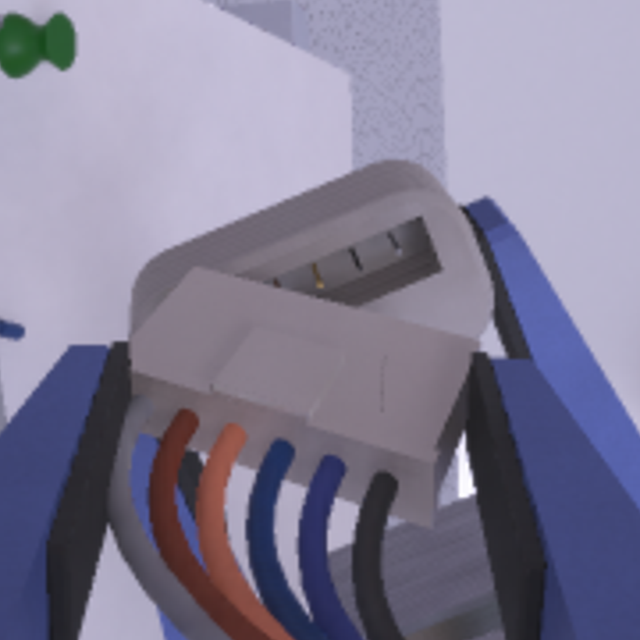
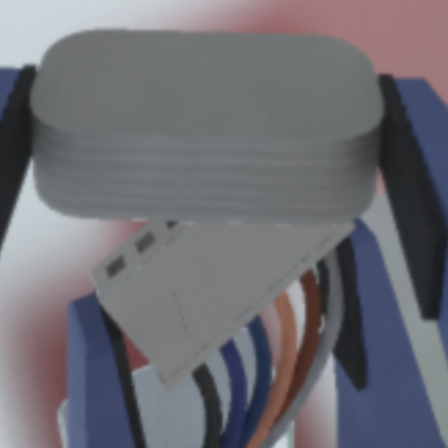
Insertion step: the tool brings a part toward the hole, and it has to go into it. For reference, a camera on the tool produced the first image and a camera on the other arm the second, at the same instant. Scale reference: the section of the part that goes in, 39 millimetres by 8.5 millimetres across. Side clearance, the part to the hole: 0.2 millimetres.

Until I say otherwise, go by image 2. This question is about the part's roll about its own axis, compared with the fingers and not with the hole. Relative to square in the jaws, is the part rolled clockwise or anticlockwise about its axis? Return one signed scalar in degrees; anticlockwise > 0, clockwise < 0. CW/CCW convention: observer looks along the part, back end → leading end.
+2
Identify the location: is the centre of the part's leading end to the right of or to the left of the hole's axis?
Left
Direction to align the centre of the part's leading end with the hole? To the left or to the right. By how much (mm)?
2.6 mm right
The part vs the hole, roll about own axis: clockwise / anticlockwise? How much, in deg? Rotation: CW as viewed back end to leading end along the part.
22° clockwise
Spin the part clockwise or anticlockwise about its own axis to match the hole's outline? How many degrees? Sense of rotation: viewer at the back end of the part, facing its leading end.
22° anticlockwise
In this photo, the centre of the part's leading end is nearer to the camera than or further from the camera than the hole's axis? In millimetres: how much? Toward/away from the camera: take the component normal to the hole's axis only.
0.6 mm further
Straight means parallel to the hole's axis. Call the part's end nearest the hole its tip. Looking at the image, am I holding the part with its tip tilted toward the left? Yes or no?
Yes
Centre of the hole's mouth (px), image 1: (302, 298)
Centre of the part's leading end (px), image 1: (331, 327)
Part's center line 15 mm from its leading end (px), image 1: (283, 403)
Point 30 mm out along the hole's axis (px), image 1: (334, 408)
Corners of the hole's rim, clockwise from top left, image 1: (157, 326), (421, 215), (443, 270), (182, 381)
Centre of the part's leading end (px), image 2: (188, 205)
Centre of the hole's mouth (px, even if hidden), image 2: (206, 145)
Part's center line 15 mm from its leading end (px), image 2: (236, 266)
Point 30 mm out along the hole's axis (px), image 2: (202, 288)
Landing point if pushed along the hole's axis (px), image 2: (189, 142)
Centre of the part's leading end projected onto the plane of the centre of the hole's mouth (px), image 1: (318, 286)
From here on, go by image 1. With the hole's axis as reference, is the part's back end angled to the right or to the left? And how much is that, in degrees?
33° left
